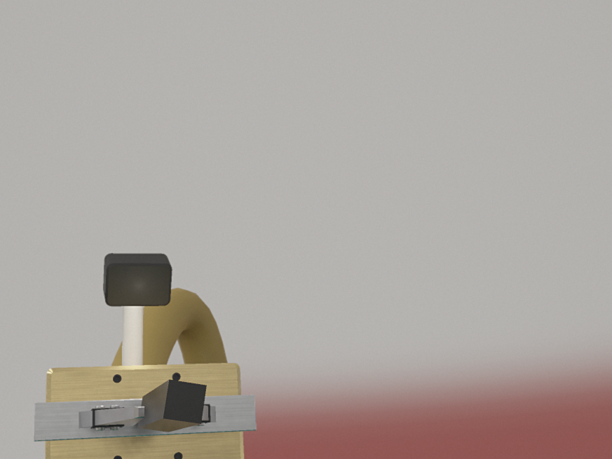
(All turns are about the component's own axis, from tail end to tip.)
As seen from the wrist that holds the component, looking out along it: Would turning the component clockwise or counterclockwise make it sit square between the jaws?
Clockwise
